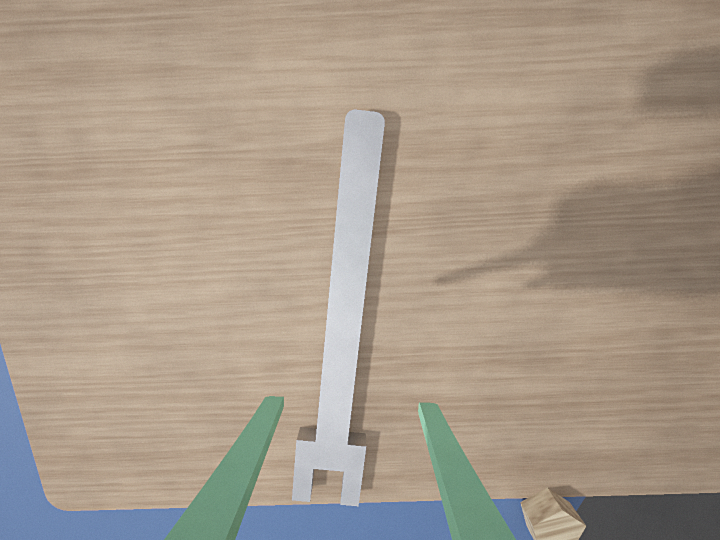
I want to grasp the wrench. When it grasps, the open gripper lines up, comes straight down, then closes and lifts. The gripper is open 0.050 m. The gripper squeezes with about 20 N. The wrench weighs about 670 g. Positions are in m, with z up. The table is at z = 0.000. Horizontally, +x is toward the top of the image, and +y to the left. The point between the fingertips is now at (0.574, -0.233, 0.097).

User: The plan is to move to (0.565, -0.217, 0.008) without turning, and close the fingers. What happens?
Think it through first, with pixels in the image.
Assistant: Open fingertips: (291, 329) and (368, 332)
Their height above the table: 0.008 m
Way in: clear.
The fingers overlap it by 0.005 m from their tips.
Width at the pads: 0.021 m
Once gripped, the pads press on it head-on.
Weight: about 670 g
Center of mass: (341, 347), 0.012 m horizontally from the middle of where it's gripped
The pads can hold that.
Answer: It's held firmly, and lifts cleanly.

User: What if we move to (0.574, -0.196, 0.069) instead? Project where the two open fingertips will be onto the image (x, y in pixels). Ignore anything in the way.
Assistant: (217, 363) and (327, 368)

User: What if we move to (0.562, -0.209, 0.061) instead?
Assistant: (254, 376) and (356, 381)

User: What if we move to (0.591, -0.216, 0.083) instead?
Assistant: (247, 341) and (371, 346)

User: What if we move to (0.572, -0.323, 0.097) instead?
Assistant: (527, 404) and (660, 409)

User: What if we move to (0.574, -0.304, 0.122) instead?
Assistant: (505, 453) and (674, 460)

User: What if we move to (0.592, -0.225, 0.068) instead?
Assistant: (279, 325) and (391, 330)

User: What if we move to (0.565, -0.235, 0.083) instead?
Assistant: (298, 399) and (416, 404)
